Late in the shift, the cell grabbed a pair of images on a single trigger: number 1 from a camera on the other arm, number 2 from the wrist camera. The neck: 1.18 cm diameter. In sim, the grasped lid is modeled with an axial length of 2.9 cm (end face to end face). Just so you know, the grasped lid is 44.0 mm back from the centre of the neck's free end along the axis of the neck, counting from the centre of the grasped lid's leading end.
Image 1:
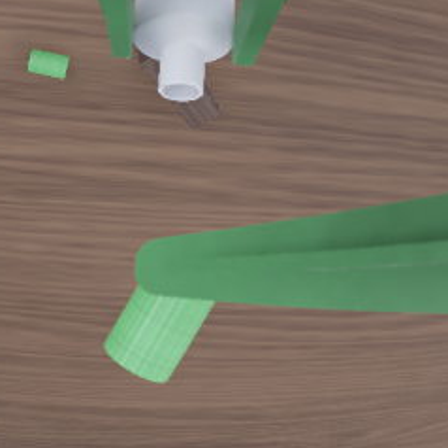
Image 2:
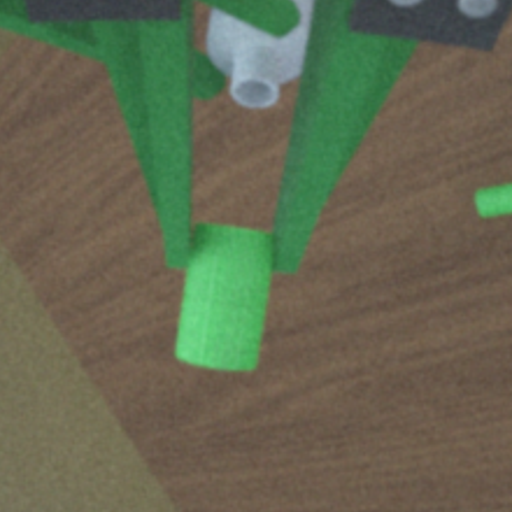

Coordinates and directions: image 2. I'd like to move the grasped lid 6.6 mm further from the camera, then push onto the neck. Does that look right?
No. Swing the grasped lid's tail end 30.1° nearer to the camera, pivoting on its leading end. Then make that move, and guide it straight on.
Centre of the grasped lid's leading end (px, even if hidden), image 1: [196, 259]
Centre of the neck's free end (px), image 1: [180, 92]
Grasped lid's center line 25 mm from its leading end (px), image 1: [143, 349]
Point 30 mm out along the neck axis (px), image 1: [175, 203]
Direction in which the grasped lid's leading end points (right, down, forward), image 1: [0.49, -0.87, 0.04]
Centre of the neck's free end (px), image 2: [254, 93]
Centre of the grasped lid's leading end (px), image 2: [236, 227]
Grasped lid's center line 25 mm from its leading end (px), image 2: [218, 343]
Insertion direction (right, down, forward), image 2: [0.12, -0.95, 0.28]
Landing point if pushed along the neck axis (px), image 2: [254, 75]
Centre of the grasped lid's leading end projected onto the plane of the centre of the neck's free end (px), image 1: [202, 87]
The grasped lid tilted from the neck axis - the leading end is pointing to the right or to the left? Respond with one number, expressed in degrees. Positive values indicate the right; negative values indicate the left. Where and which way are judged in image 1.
+27.1
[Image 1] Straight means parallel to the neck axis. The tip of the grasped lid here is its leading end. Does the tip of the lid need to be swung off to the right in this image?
No.
